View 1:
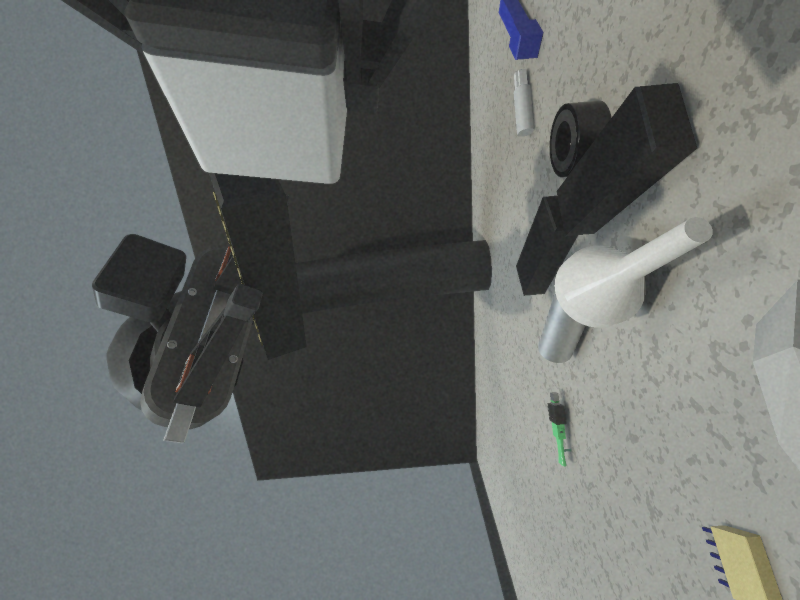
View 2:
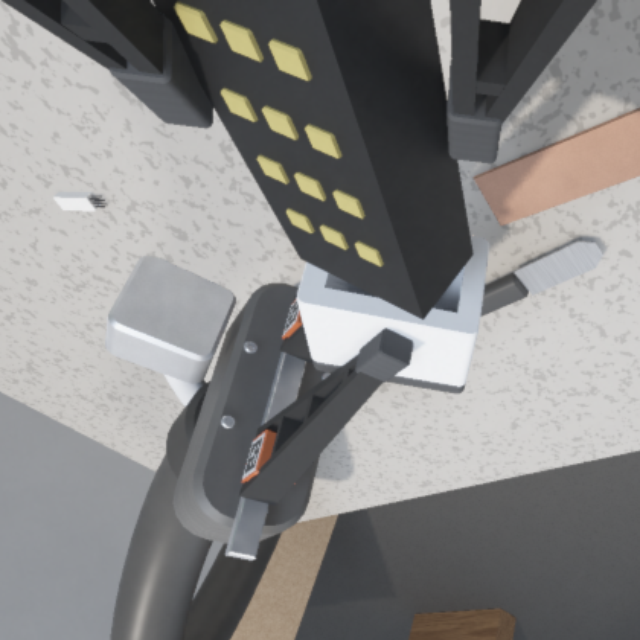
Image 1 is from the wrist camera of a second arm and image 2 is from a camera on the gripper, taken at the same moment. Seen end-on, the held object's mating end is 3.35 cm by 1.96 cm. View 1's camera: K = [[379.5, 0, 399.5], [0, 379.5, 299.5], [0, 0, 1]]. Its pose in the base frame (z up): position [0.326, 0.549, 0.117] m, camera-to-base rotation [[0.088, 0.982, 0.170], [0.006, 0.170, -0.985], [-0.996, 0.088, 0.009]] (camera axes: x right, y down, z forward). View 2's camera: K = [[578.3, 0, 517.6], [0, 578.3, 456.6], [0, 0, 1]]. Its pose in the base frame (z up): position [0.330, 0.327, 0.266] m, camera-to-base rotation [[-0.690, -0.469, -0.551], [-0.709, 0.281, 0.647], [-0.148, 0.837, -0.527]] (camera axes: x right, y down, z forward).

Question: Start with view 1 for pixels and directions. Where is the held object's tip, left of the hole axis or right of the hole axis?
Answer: left
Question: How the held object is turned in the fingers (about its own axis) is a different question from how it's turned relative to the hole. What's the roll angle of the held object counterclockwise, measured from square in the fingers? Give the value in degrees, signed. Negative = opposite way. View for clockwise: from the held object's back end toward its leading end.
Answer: -29
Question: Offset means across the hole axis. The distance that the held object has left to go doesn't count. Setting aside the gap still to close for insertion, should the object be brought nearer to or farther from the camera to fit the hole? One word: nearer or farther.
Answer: nearer
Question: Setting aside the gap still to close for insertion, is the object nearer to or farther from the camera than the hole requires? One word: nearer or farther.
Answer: farther
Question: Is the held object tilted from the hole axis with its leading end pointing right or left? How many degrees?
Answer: right, 5°
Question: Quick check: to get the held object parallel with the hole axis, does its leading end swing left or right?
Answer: left
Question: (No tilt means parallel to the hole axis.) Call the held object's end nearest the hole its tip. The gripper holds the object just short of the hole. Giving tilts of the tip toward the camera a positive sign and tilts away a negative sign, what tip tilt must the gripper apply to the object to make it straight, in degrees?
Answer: +13°
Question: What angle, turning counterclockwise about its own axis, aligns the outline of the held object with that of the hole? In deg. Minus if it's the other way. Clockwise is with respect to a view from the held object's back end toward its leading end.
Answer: +26
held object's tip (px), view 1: [241, 167]
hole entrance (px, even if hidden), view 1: [284, 110]
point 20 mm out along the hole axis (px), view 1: [294, 163]
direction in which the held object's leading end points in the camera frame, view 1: [0.12, -0.61, -0.79]
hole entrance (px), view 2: [398, 268]
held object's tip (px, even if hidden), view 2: [387, 261]
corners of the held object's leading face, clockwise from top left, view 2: [355, 210], [465, 261], [423, 316], [311, 261]
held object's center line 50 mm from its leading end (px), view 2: [299, 21]
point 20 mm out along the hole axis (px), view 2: [399, 214]
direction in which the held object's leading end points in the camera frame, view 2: [0.05, 0.37, 0.93]
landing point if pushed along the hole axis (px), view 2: [388, 322]
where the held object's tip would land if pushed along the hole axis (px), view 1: [217, 102]
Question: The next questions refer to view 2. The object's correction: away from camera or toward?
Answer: Away from the camera.
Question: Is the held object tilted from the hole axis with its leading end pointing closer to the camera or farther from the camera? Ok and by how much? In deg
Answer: closer, 2°
